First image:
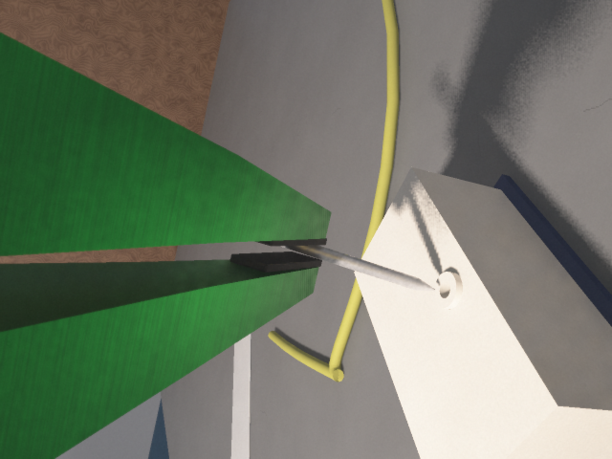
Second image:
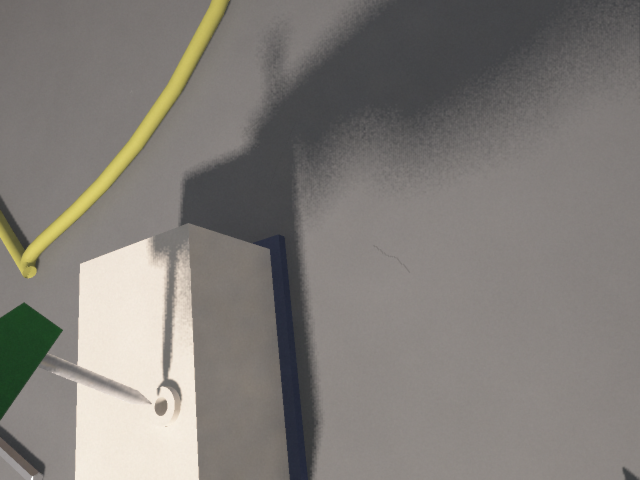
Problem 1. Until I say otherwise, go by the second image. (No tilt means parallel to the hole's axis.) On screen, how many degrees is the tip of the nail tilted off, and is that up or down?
19.6°, down

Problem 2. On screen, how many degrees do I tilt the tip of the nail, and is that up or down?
19.6°, up

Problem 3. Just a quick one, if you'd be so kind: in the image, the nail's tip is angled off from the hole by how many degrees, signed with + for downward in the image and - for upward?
+19.6°

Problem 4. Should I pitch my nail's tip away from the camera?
Yes.

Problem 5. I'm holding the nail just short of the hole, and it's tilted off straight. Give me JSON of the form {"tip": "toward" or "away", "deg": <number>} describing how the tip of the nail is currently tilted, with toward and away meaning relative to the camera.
{"tip": "toward", "deg": 7.0}

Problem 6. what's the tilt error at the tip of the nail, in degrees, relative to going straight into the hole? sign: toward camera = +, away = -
+7.0°

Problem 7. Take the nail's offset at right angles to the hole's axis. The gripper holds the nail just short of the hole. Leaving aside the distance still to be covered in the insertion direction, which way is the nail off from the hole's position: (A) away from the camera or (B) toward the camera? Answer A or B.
A

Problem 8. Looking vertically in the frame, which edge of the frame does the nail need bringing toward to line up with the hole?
The bottom edge

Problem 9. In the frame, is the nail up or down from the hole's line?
It's up from the line in the frame.

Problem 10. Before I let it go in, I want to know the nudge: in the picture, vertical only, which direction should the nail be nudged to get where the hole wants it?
Down
